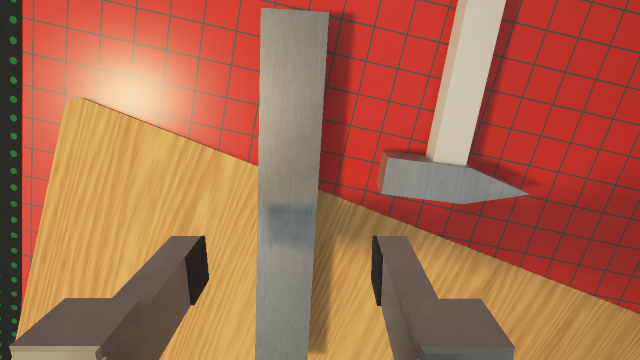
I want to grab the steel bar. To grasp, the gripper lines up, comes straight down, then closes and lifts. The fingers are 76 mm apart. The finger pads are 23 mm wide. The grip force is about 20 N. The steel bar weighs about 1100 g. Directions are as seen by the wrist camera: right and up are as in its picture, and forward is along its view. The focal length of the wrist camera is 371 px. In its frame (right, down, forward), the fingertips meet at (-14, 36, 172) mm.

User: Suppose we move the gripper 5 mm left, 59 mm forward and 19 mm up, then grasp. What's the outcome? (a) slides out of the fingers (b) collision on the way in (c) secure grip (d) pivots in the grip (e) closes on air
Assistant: c

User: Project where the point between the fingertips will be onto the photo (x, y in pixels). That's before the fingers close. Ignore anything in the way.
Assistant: (288, 208)

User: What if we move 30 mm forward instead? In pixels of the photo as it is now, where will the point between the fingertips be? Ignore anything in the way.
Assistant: (293, 246)

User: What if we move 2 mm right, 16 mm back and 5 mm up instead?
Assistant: (291, 253)
